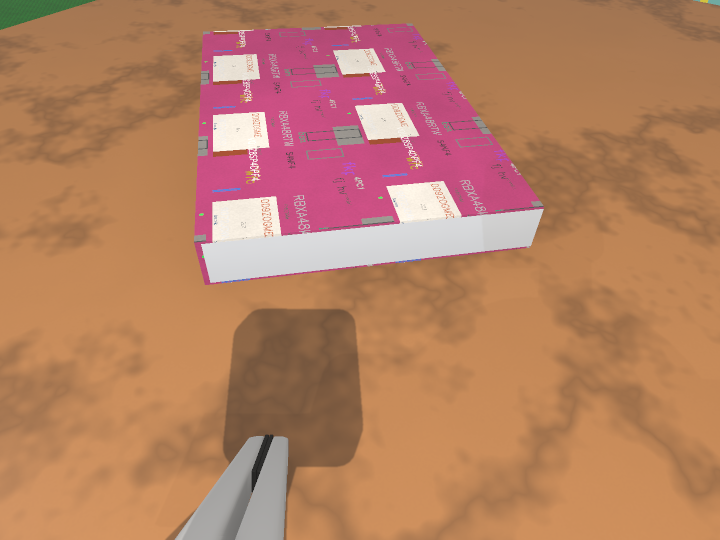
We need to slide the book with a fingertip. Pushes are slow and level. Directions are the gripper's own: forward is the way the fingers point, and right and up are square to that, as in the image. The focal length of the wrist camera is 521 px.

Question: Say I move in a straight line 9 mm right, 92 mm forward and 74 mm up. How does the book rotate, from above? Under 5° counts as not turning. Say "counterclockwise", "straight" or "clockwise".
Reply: straight

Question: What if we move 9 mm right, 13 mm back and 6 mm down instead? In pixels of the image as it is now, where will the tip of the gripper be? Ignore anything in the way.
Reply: [300, 489]

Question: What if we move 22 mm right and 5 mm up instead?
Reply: [353, 424]
